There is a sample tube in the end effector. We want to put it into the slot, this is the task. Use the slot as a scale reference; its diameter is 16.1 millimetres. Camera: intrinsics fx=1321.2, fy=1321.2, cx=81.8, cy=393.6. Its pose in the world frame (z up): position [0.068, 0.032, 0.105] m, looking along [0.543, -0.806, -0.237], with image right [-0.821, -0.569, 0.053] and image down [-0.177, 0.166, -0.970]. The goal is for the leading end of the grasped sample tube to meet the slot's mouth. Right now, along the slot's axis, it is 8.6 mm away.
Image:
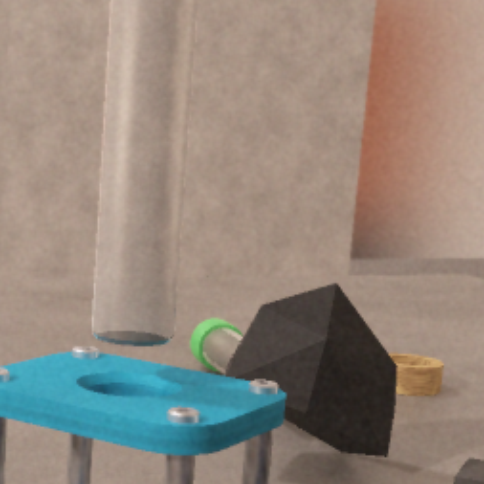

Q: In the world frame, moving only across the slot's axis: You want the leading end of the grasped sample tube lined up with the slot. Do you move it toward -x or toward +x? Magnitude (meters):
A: 0.000 m
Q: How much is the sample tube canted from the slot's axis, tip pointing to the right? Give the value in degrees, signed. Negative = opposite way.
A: 0
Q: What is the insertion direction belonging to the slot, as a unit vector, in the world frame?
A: [0.00, 0.00, -1.00]
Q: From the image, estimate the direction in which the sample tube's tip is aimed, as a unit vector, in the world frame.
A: [0.00, 0.00, -1.00]
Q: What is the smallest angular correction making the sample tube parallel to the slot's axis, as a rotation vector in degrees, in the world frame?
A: [0, 0, 0]
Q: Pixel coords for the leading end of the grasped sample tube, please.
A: [132, 338]
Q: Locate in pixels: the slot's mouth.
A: [129, 384]
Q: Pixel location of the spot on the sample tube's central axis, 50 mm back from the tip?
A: [151, 53]
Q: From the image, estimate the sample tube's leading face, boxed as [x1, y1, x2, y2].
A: [95, 330, 169, 346]
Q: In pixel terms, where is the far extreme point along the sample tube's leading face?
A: [132, 331]
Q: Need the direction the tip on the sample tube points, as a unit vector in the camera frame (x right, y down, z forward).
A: [-0.06, 0.97, 0.24]
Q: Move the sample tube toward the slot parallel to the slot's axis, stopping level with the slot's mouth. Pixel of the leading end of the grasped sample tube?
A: [129, 384]
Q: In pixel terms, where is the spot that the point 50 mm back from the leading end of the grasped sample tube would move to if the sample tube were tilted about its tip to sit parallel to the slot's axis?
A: [150, 53]
